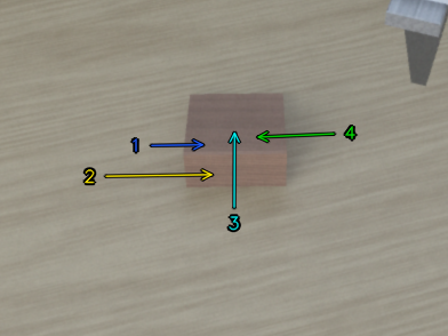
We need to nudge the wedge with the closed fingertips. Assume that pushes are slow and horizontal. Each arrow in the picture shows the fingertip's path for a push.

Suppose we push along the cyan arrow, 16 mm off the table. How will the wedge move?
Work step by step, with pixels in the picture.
The push goes from (234, 207) to (234, 133).
In the picture, it goes mostly up.
The center of mass is at (236, 141). Projected to the push's height, it's at (235, 131).
The push's line passes through the center of mass.
Pushing up, through the center of mass, slides it with almost no turn.
Answer: It slides along with almost no turn.
